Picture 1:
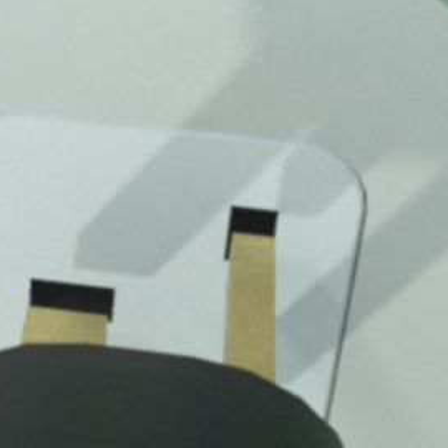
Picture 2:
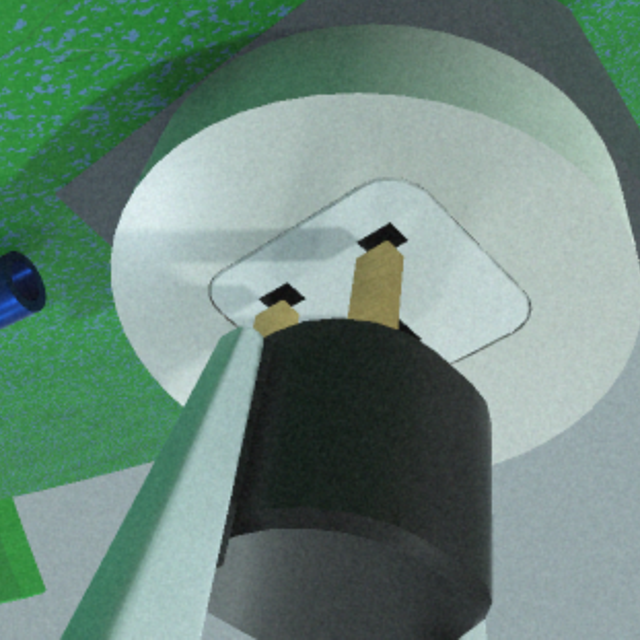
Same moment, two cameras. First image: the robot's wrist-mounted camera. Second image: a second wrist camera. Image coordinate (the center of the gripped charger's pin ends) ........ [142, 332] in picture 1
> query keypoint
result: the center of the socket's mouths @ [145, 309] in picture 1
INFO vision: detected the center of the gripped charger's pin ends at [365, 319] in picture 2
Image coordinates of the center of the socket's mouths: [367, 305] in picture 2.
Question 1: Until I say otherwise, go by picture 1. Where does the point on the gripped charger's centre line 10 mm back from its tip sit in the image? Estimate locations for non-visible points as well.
[133, 411]

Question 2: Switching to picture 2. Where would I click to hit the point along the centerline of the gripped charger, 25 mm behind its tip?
[350, 437]

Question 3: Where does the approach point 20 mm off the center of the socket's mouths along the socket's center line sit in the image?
[356, 395]

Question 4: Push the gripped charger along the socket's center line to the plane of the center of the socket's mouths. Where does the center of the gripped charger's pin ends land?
[367, 306]

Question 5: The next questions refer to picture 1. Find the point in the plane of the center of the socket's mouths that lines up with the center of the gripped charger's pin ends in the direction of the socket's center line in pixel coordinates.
[145, 308]

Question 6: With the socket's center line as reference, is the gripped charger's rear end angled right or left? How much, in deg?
0°

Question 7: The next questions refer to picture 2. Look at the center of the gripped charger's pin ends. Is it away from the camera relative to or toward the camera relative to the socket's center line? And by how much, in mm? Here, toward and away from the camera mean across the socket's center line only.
away, 0.1 mm
